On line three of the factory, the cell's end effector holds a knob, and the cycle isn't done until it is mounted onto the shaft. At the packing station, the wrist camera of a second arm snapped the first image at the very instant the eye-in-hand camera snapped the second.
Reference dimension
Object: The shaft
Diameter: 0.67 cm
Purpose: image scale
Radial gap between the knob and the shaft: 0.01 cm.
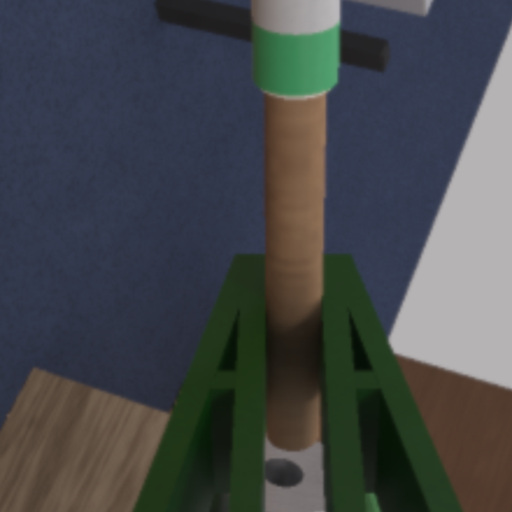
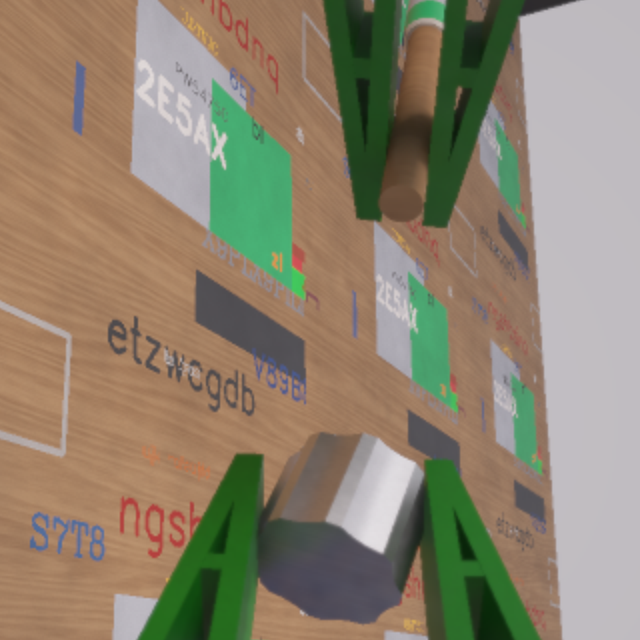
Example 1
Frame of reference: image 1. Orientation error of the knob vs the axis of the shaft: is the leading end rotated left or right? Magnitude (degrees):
10 degrees right
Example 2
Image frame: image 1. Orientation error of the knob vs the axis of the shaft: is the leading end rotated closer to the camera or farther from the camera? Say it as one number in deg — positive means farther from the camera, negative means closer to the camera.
3
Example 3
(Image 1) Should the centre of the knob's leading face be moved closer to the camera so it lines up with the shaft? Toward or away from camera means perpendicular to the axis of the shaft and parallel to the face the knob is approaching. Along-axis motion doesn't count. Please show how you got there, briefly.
Image 1: leading end at [282, 472], shaft at [292, 433]
Image 2: leading end at [359, 484], shaft at [401, 204]
Let g be the gap along the axis, d the offset away from image 1's camera, and s the offset to the right in image 1
s ≈ -1.5 mm
In image 1 it looks 6.1 mm out along the axis: 0.75 g - 0.66 d = 6.1
In image 2 it looks 40.9 mm out along the axis: 0.59 g + 0.81 d - 0.06 s = 40.9
Solving: g = 32.0 mm, d = 27.1 mm
Answer: yes
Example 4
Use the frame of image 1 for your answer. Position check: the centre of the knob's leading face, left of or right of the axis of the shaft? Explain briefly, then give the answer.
Leading end at [282, 472], shaft at [292, 433]
Gap along the axis ≈ 31.9 mm
Pushed straight on, it lands at [282, 309]
Its miss has a component of 10.6 px left
Scale that way ≈ 7.33 px/mm
Offset = 10.6 / 7.33 = 1.4 mm
Answer: left
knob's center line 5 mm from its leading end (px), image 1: [276, 496]
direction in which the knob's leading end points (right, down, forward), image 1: [0.18, -0.86, -0.48]
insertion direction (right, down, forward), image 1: [0.00, -0.85, -0.53]
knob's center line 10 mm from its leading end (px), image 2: [339, 534]
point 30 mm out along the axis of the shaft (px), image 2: [379, 341]
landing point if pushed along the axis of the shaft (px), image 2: [382, 337]
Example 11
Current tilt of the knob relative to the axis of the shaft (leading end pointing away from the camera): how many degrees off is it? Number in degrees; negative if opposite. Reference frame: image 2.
2
